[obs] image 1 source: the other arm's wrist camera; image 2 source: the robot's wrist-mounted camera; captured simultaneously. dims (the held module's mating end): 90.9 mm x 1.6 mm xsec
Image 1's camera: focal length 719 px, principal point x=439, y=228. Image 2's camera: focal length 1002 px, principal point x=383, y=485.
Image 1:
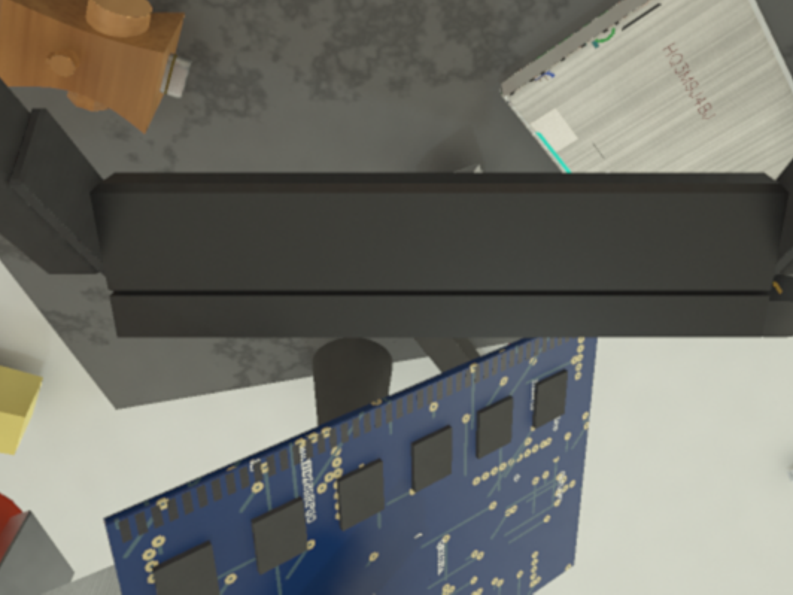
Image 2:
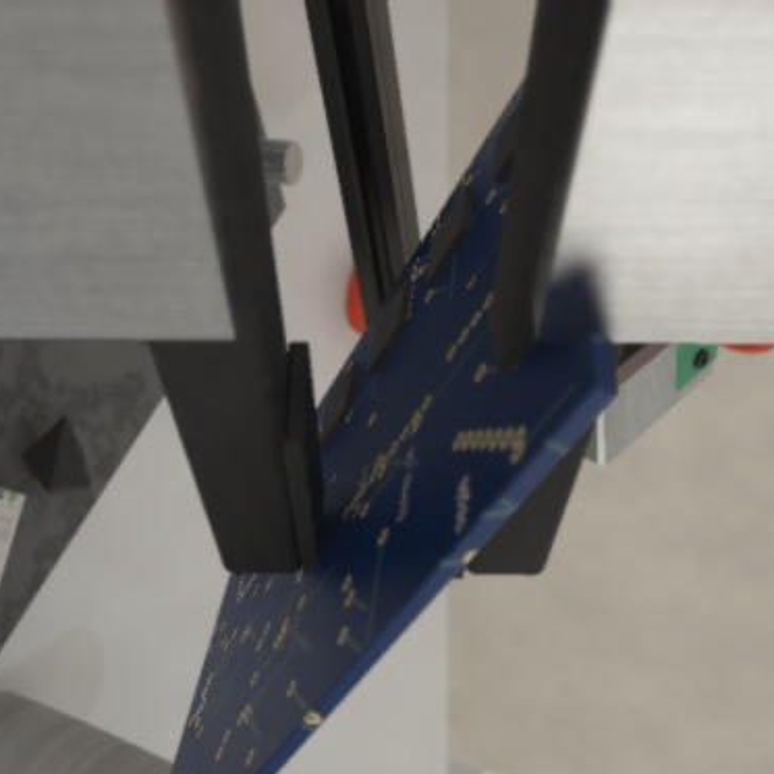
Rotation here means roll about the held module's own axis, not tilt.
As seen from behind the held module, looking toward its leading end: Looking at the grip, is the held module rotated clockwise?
yes
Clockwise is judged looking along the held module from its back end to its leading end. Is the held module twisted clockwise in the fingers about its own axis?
yes
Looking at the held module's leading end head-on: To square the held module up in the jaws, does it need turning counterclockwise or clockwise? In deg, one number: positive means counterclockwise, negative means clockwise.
-27.5
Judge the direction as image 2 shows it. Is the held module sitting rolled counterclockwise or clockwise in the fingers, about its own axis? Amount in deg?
27.5° clockwise
